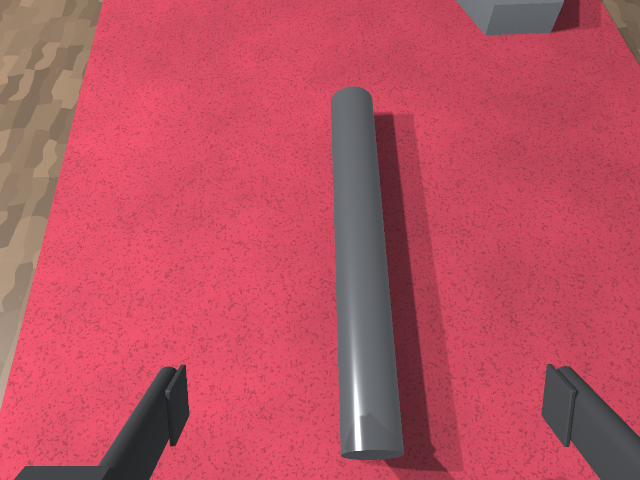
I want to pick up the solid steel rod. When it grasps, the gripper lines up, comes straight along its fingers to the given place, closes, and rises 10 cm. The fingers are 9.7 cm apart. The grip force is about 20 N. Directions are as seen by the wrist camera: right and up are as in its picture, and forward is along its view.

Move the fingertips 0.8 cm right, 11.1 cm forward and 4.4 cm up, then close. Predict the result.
It's held firmly, and lifts cleanly.
